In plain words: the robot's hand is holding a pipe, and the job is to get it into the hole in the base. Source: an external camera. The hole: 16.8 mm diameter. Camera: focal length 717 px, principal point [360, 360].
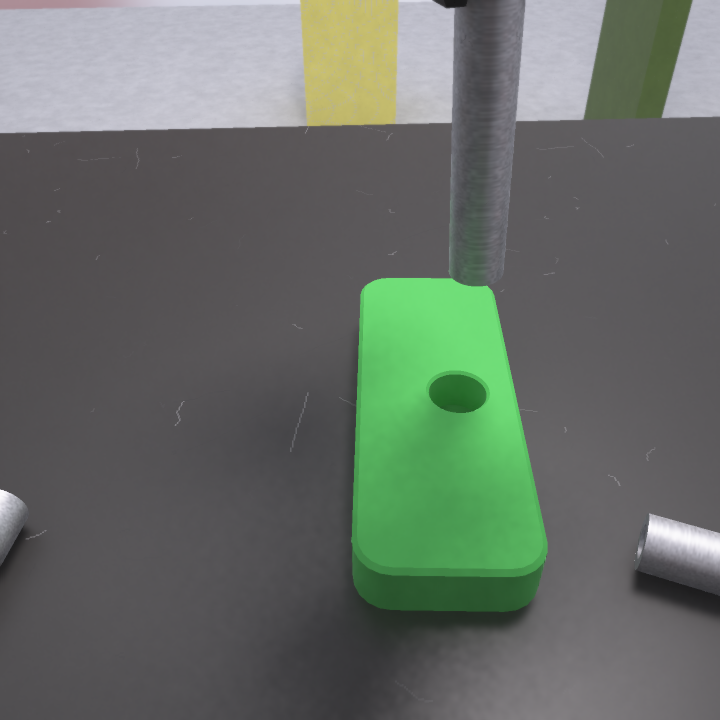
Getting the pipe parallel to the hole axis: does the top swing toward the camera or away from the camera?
Away

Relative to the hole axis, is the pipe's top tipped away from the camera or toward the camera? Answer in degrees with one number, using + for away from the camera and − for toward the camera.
-2

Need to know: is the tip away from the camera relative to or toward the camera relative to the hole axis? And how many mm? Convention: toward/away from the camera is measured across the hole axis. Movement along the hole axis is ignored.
Away, 6.3 mm

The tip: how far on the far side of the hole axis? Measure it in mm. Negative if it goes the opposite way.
6.3

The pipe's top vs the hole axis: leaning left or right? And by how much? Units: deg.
Left, 3°

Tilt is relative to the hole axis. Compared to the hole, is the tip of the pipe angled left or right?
Right.
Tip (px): [475, 270]
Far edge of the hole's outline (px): [459, 372]
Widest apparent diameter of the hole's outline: 58 px
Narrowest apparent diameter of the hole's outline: 38 px
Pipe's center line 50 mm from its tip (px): [485, 79]
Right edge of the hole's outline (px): [486, 394]
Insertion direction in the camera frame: [0.01, 0.77, 0.64]
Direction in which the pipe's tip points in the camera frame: [0.06, 0.75, 0.65]
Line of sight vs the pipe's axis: 56°
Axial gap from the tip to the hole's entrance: 37.2 mm
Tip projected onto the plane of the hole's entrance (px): [463, 377]
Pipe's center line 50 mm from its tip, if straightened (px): [497, 77]
